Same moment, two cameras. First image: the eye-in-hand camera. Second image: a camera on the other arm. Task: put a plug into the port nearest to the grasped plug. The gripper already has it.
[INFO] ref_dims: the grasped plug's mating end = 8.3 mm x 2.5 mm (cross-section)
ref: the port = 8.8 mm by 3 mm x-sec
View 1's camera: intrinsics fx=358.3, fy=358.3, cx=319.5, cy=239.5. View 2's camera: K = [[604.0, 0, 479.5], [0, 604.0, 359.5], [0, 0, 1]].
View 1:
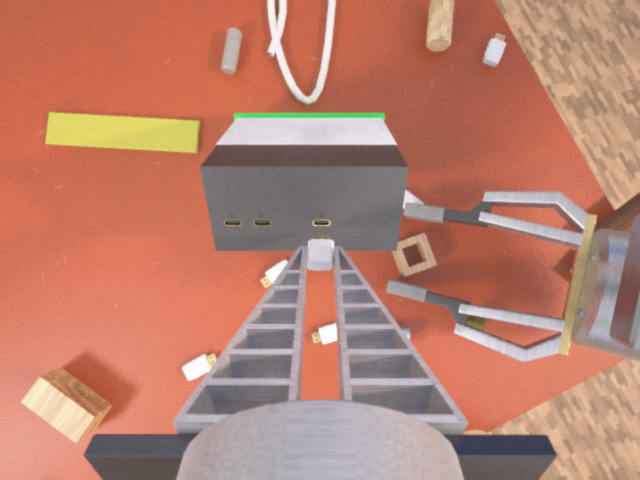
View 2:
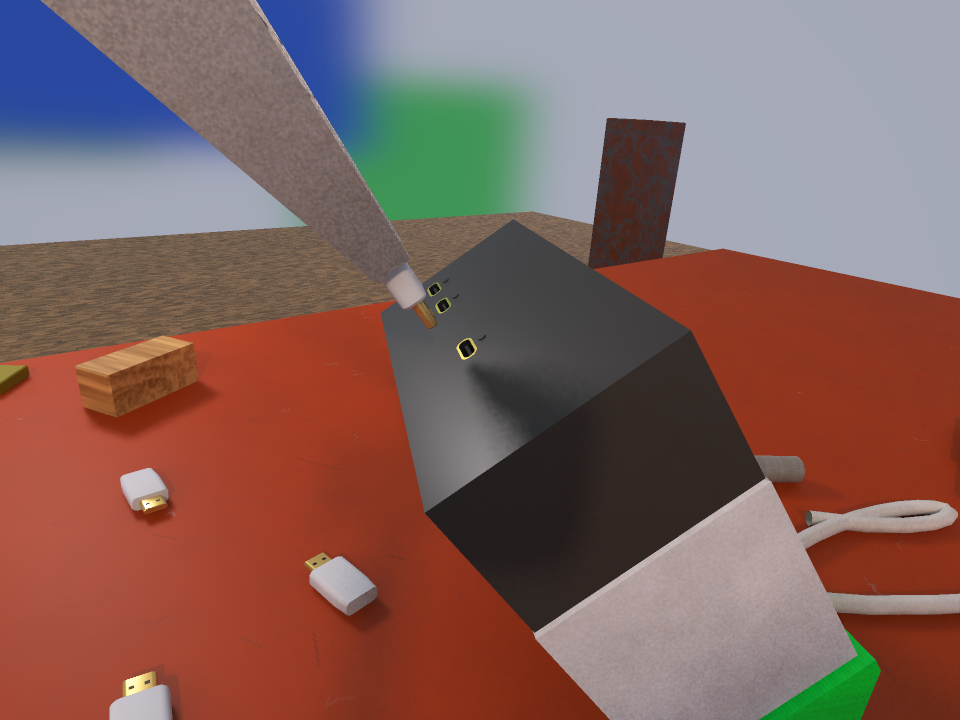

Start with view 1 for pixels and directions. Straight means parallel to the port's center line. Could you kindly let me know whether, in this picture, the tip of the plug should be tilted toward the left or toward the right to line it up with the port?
The tip should be tilted toward the left.

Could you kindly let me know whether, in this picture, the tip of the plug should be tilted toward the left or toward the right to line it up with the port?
The tip should be tilted toward the left.

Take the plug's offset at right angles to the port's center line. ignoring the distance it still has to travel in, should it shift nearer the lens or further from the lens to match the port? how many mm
nearer the lens, 3 mm

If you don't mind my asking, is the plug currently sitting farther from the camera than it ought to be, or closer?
farther

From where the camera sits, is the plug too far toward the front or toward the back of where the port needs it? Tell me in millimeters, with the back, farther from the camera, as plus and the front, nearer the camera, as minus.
+3 mm
